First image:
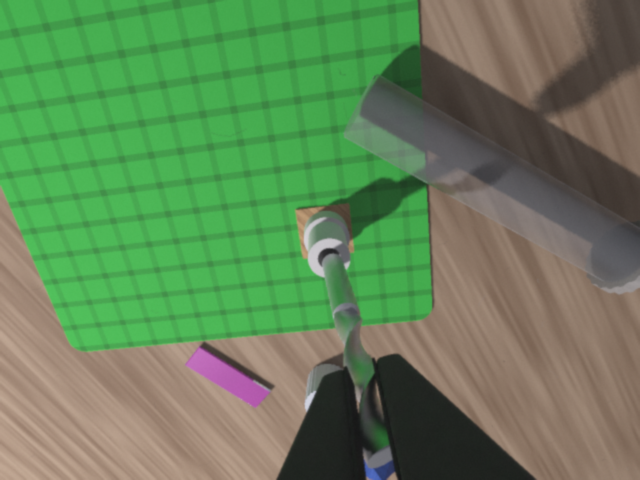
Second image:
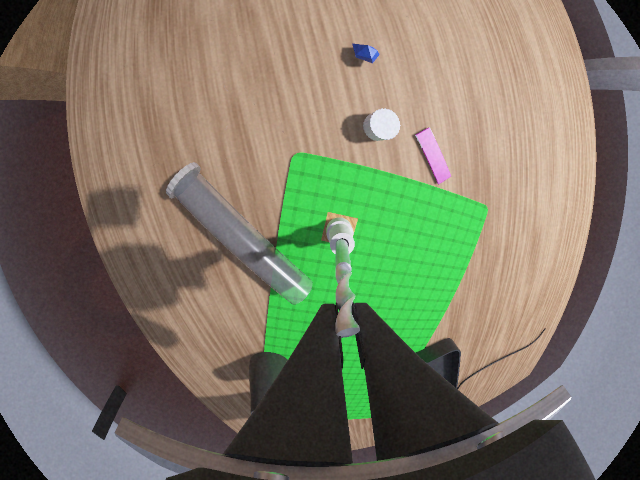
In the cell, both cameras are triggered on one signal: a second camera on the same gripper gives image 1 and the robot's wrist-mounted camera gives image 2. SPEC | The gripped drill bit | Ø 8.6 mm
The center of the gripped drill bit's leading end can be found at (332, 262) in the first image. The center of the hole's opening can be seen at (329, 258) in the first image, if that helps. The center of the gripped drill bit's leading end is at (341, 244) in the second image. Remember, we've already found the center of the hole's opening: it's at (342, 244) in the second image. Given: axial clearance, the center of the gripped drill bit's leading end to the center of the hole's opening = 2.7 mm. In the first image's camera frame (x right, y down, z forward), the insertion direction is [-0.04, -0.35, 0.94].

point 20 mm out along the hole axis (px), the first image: (332, 279)
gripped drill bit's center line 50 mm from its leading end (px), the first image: (351, 334)
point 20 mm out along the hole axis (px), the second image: (344, 256)
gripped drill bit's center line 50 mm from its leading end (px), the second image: (344, 278)
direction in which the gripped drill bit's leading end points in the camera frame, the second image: [0.05, -0.29, 0.96]
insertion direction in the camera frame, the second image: [0.01, -0.32, 0.95]
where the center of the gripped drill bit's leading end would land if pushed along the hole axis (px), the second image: (341, 243)
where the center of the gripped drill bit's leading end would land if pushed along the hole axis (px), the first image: (332, 260)
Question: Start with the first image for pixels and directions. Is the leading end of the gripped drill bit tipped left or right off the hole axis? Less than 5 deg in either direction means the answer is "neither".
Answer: neither
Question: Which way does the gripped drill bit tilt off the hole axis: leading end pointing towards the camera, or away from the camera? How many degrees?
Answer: towards, 1 deg
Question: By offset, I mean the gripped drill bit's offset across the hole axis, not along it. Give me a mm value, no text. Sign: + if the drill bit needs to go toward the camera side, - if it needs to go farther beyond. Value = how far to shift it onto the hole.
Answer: 0.8
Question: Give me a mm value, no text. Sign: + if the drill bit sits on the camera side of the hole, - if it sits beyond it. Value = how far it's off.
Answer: -0.8
